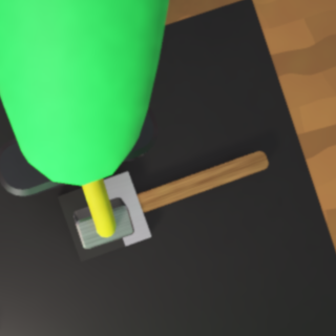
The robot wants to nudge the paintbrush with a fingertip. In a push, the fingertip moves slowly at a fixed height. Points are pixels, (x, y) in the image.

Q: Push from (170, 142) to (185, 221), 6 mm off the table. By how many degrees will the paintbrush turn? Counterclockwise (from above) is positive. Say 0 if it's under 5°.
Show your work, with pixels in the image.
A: In the image, it goes mostly down.
The center of mass is at (139, 203).
The push's line passes right of the center of mass.
Pushing down, right of the center of mass, turns it clockwise.
Answer: -29
